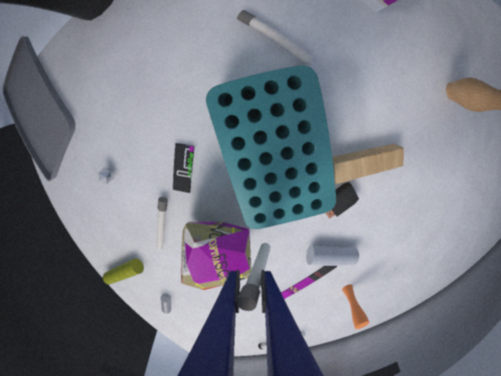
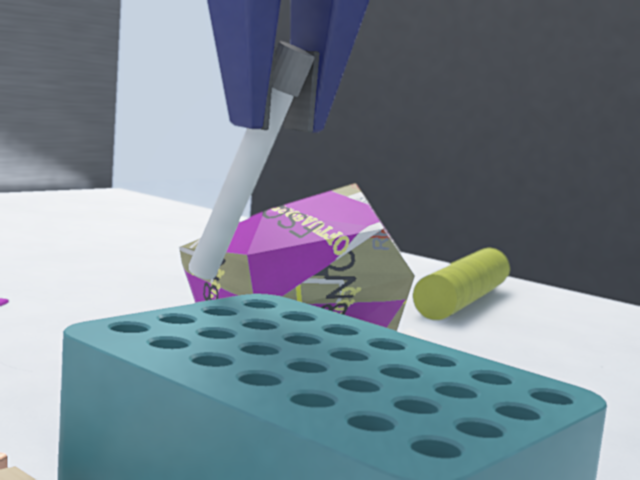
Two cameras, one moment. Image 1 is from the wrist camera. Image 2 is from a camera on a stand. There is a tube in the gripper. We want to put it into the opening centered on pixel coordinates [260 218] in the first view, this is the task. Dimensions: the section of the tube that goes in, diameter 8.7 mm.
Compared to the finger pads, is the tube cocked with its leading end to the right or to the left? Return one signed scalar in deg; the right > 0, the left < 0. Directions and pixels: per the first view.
+12
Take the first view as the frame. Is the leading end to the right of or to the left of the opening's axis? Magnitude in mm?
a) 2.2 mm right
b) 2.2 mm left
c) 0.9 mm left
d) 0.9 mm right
a
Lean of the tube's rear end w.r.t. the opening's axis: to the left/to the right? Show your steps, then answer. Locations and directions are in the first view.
Leading end at (265, 246)
50 mm back along its center line: (254, 280)
If it were straight, that would be at (270, 296)
The difference has a component of 14.0 px to the left
At about 1.6 px/mm, that's 14.0 / 1.6 = 8.8 mm
Its rear end leans asin(8.8 / 50) = 10° that way, so its leading end points to the right
Final answer: Left
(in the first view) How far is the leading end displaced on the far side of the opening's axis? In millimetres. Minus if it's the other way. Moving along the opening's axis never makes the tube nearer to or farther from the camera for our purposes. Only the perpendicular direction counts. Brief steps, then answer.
The first view: leading end at (265, 246), opening at (260, 218)
The second view: leading end at (201, 273), opening at (259, 303)
Let g be the gap along the axis, d the offset away from the first view's camera, and s the offset to the right in the first view
s ≈ 2.2 mm
In the first view it looks 24.3 mm out along the axis: 0.56 g + 0.83 d - 0.01 s = 24.3
In the second view it looks 7.9 mm out along the axis: 0.97 g + 0.2 d - 0.15 s = 7.9
Solving: g = 2.8 mm, d = 27.4 mm
Final answer: +27.4
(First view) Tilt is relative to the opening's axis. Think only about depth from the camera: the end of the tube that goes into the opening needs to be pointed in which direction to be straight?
Toward the camera
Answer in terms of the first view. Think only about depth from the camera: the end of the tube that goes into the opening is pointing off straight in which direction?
Away from the camera
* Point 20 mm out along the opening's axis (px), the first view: (261, 234)
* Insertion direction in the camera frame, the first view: [0.00, -0.42, 0.91]
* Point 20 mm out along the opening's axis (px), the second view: (265, 233)
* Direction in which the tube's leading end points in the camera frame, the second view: [-0.40, 0.87, 0.28]
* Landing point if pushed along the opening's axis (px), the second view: (200, 282)
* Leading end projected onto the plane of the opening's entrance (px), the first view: (265, 244)
